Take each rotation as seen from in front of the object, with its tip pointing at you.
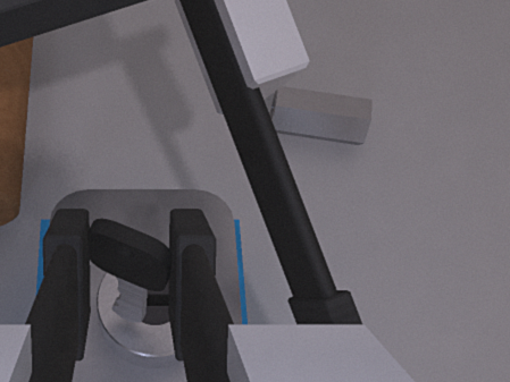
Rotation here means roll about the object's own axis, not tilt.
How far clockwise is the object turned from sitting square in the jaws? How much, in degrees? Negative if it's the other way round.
-24.7
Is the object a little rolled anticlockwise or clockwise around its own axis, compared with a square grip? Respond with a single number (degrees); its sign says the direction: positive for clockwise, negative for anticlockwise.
-24.7
